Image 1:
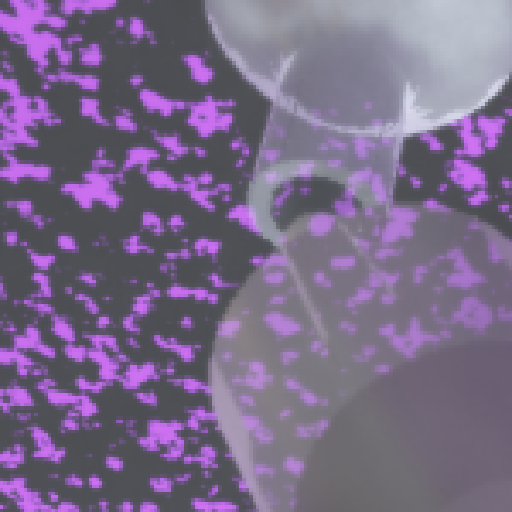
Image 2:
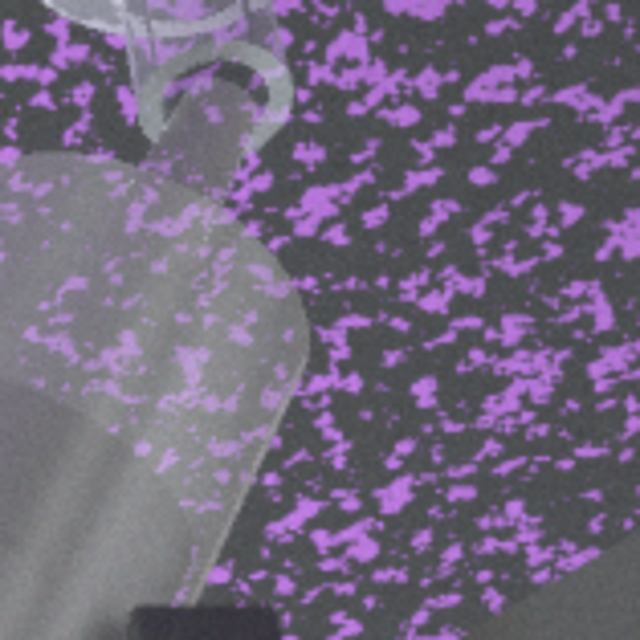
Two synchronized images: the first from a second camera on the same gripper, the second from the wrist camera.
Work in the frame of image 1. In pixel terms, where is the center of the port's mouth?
(316, 211)

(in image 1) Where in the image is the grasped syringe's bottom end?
(314, 241)

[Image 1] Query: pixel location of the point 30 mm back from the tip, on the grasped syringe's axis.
(454, 474)

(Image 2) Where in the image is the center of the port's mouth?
(215, 103)

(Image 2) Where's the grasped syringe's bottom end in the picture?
(222, 106)

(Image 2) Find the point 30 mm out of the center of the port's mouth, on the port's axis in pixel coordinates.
(286, 452)

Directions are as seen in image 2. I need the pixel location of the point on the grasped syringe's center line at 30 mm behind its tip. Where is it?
(28, 474)

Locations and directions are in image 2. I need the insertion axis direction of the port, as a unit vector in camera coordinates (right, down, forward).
[-0.01, -0.73, 0.68]

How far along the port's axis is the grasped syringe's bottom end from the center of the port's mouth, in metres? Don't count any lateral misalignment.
0.0019 m

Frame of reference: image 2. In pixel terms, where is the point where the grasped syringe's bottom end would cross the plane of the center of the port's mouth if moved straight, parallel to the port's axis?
(218, 88)

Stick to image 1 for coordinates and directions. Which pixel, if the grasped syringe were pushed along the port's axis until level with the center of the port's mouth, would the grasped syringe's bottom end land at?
(318, 224)

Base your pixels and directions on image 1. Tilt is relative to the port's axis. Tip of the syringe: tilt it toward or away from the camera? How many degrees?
Toward, 19°

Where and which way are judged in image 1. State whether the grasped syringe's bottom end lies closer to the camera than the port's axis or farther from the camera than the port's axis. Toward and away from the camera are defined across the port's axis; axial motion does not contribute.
Farther

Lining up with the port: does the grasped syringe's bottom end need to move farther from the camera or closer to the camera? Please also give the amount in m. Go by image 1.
Closer, 0.0011 m

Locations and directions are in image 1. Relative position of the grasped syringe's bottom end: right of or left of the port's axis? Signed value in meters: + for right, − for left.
0.0003

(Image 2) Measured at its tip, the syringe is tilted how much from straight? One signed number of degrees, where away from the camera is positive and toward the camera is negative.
-2°

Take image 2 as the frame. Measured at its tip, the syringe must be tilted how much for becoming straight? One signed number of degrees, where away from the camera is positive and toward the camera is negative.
+2°
